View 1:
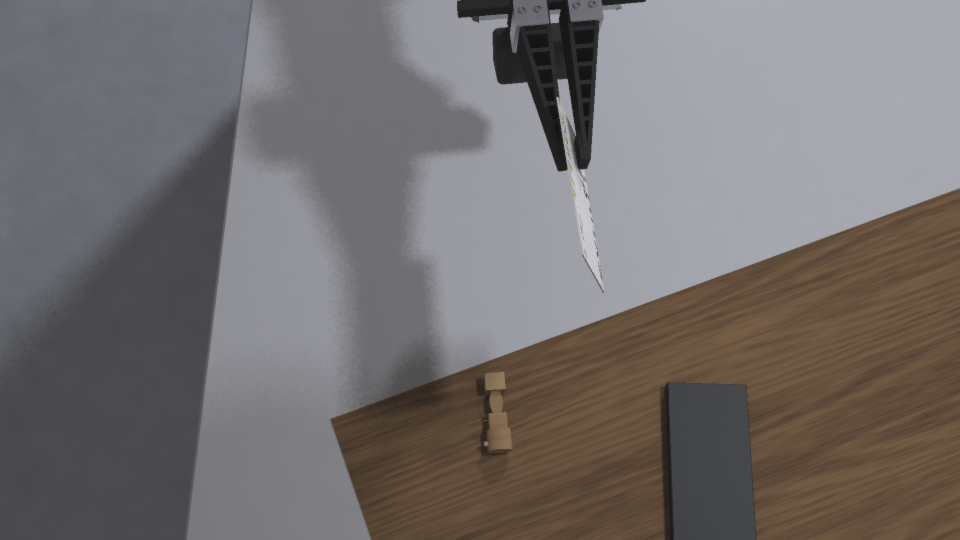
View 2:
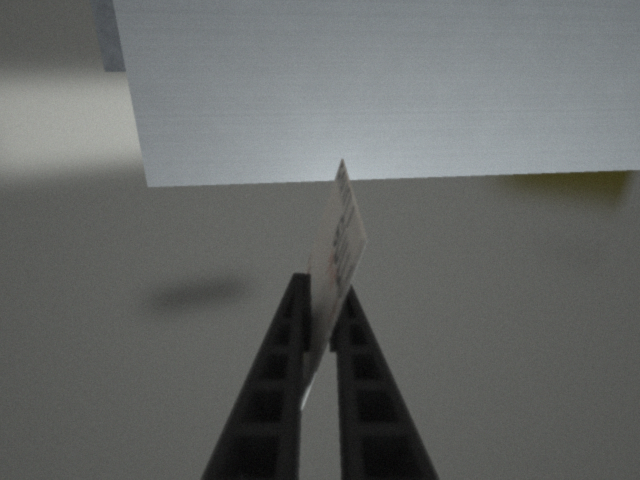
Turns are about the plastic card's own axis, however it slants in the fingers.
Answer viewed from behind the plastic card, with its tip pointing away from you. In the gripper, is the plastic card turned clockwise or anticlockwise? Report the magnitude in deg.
17° clockwise
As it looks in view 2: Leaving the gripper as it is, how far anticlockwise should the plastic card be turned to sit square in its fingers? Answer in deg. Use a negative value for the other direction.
17
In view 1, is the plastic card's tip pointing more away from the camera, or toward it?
Toward
